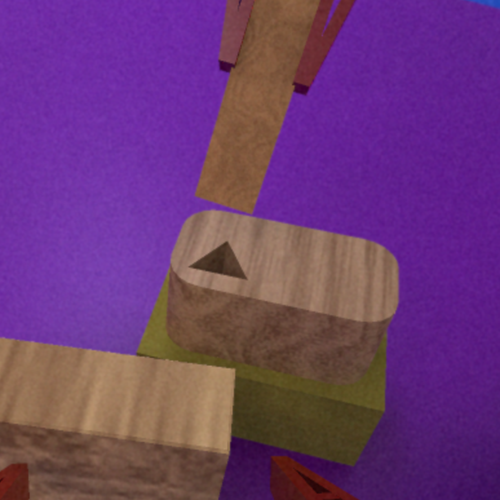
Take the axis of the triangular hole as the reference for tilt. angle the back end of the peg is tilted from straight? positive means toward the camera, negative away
-24°
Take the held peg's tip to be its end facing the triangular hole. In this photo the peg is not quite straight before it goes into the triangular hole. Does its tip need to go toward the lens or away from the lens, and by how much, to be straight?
Away from the lens, 24°
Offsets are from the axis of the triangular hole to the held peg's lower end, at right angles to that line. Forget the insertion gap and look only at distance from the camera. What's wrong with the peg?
Too far from the camera.
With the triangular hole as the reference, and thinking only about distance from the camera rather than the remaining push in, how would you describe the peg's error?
Further from the camera than the target
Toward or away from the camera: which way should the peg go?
Toward the camera
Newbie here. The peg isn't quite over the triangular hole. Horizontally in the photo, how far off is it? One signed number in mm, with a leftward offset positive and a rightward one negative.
+1.2 mm
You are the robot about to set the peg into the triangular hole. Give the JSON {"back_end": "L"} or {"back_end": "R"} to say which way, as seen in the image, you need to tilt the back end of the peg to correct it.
{"back_end": "L"}
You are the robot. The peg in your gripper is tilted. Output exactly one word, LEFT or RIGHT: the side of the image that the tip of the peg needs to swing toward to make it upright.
RIGHT
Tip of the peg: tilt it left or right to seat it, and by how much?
Right by 9°
